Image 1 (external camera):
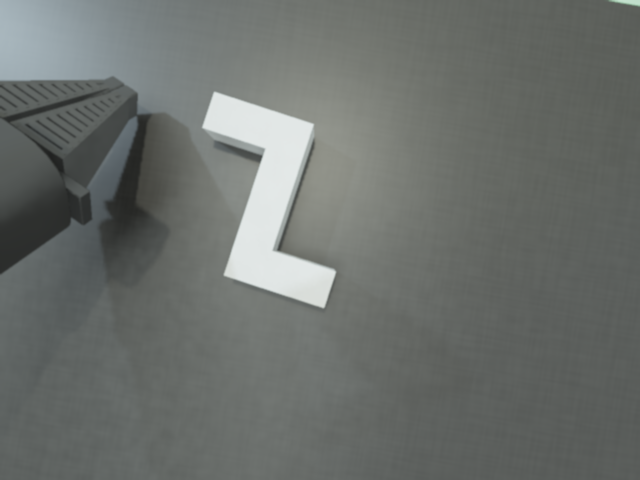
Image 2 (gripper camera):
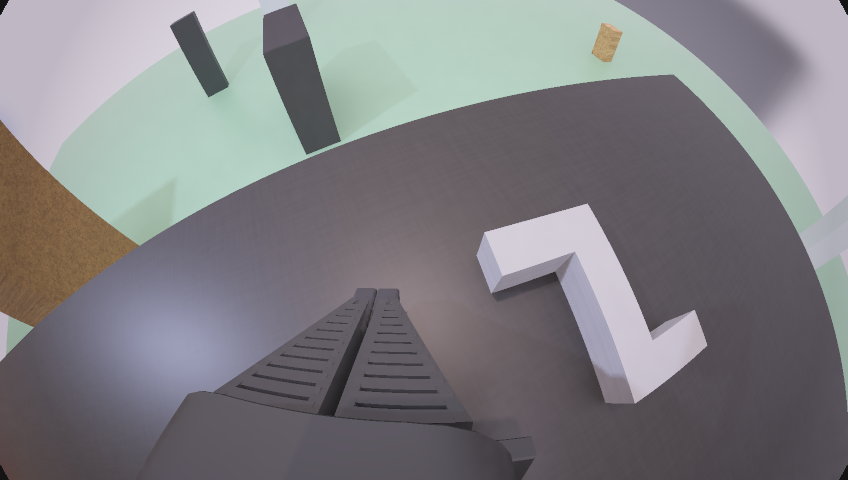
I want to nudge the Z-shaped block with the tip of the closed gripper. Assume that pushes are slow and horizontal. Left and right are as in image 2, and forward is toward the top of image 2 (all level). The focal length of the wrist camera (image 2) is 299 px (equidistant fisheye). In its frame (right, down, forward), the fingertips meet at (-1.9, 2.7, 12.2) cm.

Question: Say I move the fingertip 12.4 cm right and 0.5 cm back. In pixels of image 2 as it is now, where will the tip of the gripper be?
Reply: (638, 301)

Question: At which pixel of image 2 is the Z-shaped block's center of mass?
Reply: (602, 304)

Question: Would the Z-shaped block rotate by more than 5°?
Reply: No

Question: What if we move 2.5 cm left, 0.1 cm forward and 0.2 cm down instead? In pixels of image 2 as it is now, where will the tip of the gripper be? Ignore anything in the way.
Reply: (325, 303)

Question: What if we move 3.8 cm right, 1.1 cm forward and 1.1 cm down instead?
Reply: (466, 287)

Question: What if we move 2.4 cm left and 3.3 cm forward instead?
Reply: (333, 236)
